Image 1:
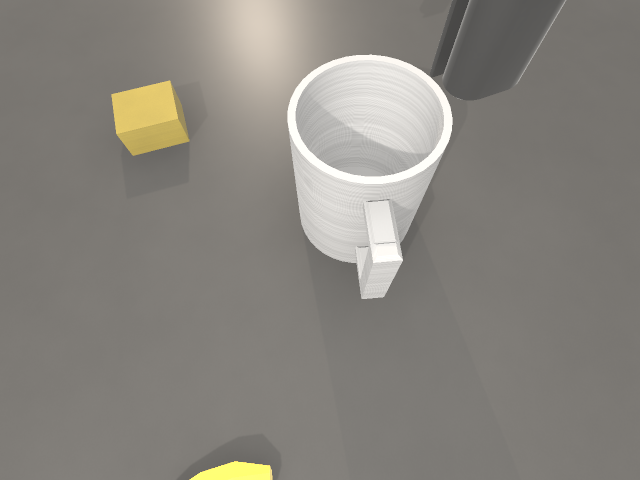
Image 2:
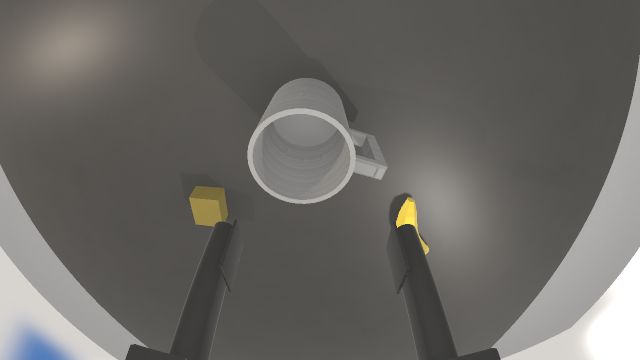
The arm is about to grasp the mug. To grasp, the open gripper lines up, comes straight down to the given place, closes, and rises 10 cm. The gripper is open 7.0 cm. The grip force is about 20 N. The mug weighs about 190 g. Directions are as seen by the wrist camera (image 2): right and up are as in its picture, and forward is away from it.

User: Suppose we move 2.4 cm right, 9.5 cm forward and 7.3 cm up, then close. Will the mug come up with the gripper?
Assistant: Yes

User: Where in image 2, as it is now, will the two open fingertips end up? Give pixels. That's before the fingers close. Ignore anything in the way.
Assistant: (304, 121) and (388, 123)

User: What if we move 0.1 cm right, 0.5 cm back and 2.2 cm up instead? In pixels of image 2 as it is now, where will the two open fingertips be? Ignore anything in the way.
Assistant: (238, 188) and (395, 190)

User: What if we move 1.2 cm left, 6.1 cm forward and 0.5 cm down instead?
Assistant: (249, 223) and (350, 224)

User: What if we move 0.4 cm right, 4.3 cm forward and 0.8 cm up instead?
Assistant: (265, 207) and (377, 208)

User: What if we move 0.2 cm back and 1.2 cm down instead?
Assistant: (240, 258) and (388, 260)
